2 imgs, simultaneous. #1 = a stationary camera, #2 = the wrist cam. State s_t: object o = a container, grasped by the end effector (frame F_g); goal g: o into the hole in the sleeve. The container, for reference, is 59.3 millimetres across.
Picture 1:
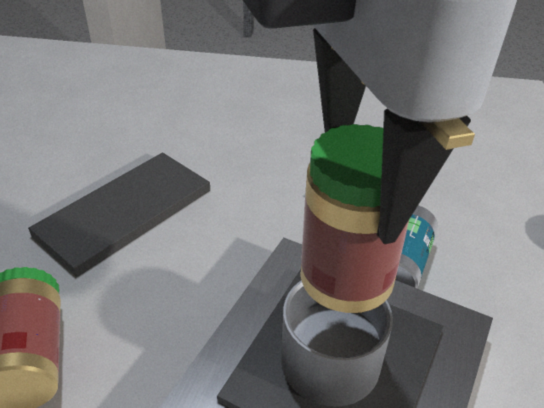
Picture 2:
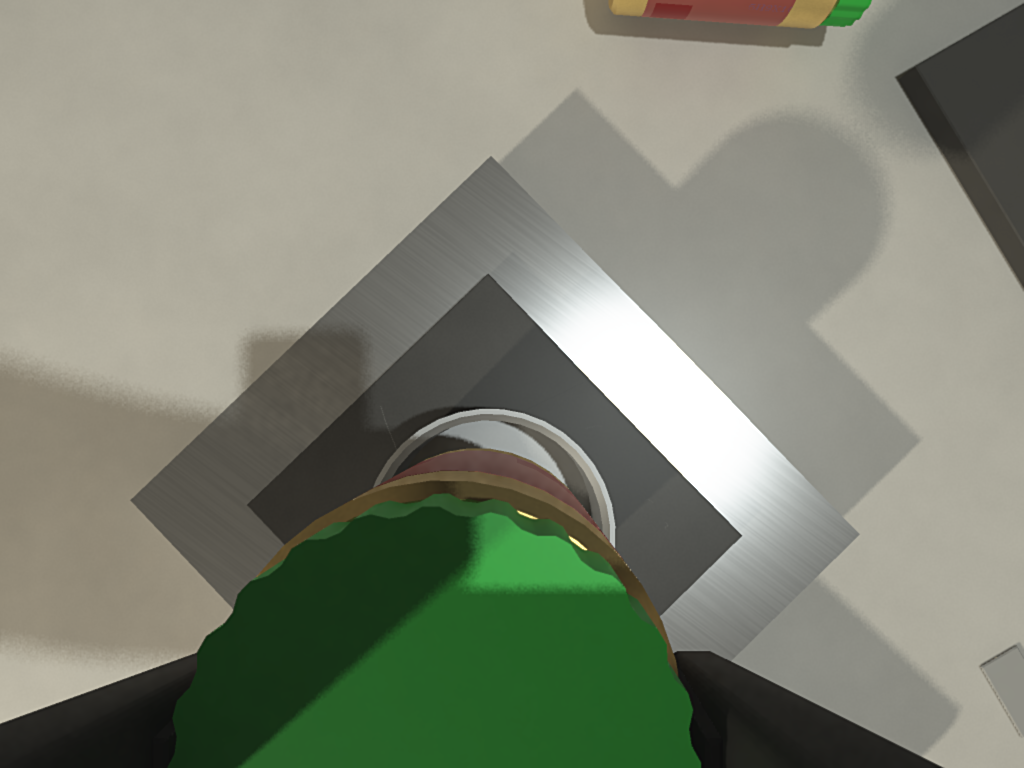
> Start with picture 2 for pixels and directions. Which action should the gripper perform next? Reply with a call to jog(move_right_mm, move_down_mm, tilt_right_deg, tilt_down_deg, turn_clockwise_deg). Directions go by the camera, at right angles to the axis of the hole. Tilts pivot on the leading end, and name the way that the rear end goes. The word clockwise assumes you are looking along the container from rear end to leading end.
jog(1.6, -1.6, 0, 1, 0)

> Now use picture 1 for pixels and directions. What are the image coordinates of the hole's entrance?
(337, 312)

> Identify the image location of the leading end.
(346, 277)

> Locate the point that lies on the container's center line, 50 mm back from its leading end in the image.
(354, 220)

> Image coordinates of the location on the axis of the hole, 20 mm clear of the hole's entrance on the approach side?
(340, 294)

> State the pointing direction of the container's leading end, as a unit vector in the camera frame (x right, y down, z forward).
[-0.01, 0.74, 0.67]

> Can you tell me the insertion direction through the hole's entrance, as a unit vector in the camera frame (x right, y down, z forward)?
[-0.02, 0.75, 0.66]

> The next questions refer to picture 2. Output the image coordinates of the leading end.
(477, 570)

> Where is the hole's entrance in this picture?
(489, 534)

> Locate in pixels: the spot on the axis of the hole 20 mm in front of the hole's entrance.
(487, 548)

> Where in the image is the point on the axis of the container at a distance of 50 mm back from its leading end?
(463, 634)

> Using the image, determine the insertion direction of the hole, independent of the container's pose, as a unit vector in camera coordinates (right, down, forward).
[0.00, 0.03, 1.00]

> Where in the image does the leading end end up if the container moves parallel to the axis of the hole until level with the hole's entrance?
(483, 540)

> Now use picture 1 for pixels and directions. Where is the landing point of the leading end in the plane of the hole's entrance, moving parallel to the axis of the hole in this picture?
(340, 314)
